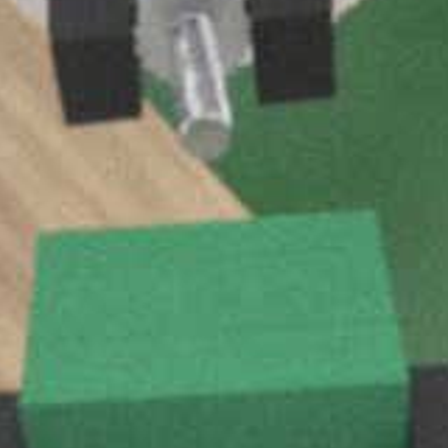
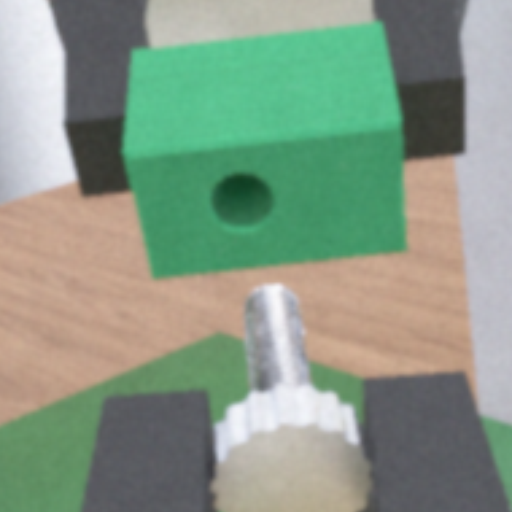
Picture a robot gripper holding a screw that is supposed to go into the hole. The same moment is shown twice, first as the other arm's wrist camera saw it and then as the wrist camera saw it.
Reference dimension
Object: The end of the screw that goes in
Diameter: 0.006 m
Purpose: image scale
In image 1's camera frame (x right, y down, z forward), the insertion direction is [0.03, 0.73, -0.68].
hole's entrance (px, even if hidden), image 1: (243, 284)
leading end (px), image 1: (206, 138)
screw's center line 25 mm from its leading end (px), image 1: (191, 24)
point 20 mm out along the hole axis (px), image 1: (235, 174)
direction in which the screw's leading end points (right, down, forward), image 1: [0.08, 0.75, -0.65]
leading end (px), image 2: (271, 308)
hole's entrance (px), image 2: (242, 202)
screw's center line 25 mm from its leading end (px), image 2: (290, 467)
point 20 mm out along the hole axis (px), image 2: (245, 305)
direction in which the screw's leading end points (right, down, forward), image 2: [-0.10, -0.69, 0.72]
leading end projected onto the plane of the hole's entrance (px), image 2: (264, 183)
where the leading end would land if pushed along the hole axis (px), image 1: (212, 266)
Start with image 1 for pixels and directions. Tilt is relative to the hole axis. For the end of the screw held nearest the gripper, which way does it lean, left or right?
left
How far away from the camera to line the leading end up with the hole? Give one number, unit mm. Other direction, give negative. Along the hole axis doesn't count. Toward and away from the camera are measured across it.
2.3
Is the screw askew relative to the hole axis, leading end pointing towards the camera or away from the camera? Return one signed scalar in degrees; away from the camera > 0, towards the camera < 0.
2.3
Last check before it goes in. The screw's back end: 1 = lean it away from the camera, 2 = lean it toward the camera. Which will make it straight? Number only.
1
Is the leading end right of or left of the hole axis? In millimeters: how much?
left, 2.9 mm
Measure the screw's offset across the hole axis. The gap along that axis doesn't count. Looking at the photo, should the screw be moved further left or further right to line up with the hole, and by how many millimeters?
Further right, 2.9 mm
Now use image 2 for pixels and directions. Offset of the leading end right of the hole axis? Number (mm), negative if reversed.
2.7
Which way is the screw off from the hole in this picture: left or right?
right
